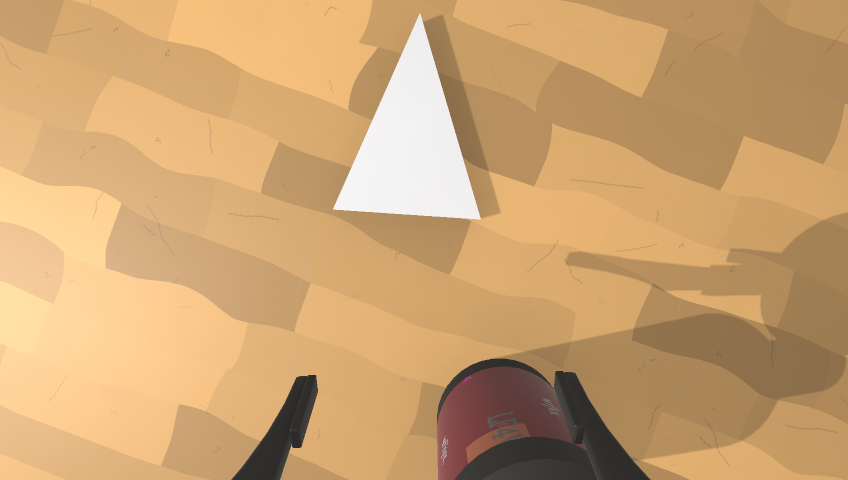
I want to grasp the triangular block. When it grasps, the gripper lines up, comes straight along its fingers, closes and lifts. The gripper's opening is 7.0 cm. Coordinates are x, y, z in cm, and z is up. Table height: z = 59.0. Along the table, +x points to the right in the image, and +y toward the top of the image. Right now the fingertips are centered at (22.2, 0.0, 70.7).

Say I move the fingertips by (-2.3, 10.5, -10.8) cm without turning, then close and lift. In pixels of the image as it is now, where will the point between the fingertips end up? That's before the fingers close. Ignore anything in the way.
(388, 100)

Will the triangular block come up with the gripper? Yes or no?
Yes

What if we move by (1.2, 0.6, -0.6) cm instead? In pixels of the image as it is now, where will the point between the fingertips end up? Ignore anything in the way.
(475, 355)

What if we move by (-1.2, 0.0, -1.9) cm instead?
(400, 362)

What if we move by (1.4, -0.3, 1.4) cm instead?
(488, 408)

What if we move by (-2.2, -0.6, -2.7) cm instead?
(371, 374)

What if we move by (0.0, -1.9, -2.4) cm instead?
(433, 414)

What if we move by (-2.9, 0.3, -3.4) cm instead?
(355, 342)

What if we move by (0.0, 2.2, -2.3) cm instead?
(435, 295)
